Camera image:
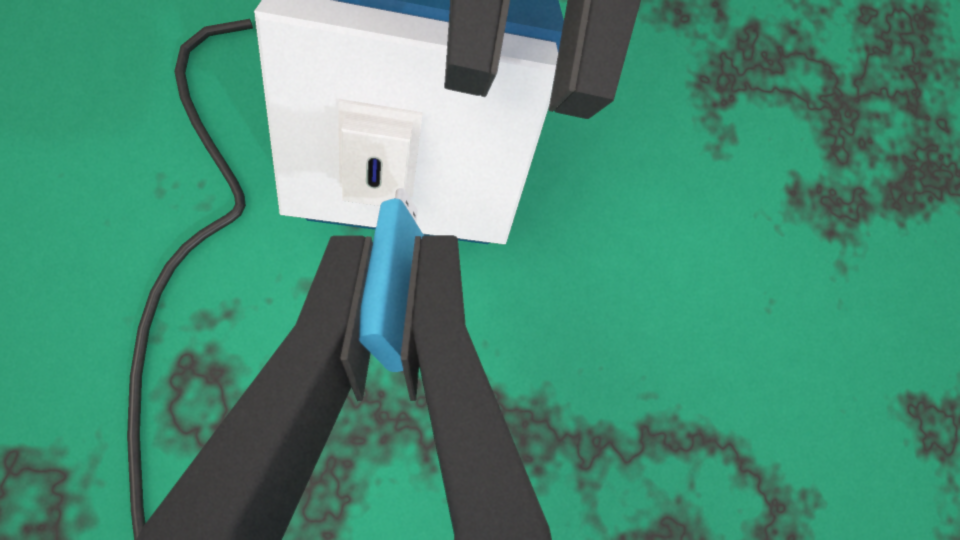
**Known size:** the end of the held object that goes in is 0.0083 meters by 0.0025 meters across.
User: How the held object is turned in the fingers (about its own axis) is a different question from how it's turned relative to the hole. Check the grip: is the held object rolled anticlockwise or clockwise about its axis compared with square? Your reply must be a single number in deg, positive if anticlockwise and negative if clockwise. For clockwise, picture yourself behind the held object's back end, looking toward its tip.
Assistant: +20
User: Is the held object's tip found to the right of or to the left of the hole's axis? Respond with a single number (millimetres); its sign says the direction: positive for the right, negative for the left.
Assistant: +8.6
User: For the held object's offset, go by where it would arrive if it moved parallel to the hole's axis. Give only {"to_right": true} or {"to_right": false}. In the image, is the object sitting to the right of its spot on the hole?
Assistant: {"to_right": true}
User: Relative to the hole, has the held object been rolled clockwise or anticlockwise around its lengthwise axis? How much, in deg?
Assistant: Anticlockwise, 31°
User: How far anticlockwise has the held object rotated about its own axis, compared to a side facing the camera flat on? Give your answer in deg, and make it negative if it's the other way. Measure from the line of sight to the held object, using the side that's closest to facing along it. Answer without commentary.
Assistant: +32
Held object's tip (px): (407, 200)
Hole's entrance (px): (374, 172)
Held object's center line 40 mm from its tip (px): (385, 347)
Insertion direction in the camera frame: [0.00, -0.74, 0.68]
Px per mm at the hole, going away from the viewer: 3.3
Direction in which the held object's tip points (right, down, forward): [0.00, -0.75, 0.66]
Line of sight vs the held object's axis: 42°
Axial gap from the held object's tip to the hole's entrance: 8.9 mm
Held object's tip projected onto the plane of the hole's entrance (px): (410, 176)
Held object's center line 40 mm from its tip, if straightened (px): (386, 345)
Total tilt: 1°
